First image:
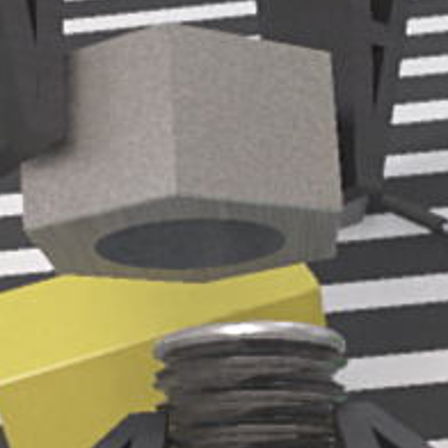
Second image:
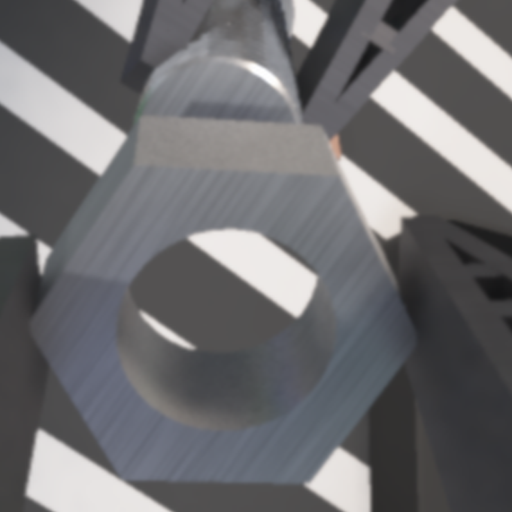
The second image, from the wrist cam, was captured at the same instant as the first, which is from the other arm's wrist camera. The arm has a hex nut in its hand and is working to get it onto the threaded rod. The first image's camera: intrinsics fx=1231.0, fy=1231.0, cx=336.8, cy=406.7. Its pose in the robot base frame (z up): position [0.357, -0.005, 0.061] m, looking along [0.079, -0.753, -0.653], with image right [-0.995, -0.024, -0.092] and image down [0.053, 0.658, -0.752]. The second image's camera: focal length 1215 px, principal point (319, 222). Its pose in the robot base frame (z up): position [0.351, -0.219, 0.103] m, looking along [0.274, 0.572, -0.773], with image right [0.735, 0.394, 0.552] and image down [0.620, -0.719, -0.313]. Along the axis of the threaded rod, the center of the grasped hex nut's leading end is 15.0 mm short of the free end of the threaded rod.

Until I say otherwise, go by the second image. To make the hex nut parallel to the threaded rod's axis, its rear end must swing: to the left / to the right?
Left

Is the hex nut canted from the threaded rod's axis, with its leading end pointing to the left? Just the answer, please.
Yes

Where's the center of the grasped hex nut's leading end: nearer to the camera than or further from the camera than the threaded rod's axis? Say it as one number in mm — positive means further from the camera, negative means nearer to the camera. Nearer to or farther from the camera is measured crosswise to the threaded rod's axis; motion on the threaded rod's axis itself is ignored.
12
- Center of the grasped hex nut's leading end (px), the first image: (191, 245)
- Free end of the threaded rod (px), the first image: (249, 341)
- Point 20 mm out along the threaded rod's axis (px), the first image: (244, 182)
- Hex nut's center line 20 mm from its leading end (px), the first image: (181, 98)
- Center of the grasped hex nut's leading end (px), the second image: (222, 265)
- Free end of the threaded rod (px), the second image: (217, 140)
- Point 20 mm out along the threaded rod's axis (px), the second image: (214, 187)
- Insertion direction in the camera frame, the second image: [-0.06, -0.35, 0.94]
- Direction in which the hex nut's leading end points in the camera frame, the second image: [-0.10, -0.34, 0.93]
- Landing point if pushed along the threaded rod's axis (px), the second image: (224, 224)
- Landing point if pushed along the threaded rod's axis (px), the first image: (193, 358)

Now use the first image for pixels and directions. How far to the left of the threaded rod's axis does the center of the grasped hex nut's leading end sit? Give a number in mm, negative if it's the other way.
7

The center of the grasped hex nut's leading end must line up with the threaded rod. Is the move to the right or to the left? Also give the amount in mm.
Right, 7 mm
